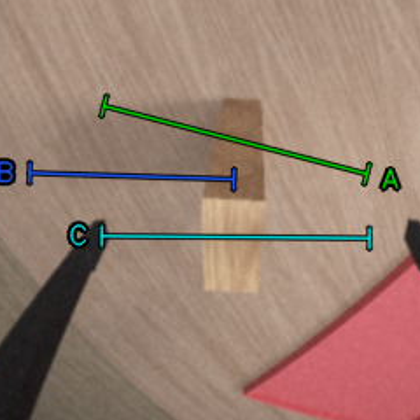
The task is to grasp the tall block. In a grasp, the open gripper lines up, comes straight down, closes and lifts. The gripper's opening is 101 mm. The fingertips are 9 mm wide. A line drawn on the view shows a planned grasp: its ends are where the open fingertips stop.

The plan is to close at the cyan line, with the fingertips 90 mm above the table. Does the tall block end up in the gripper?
Yes.
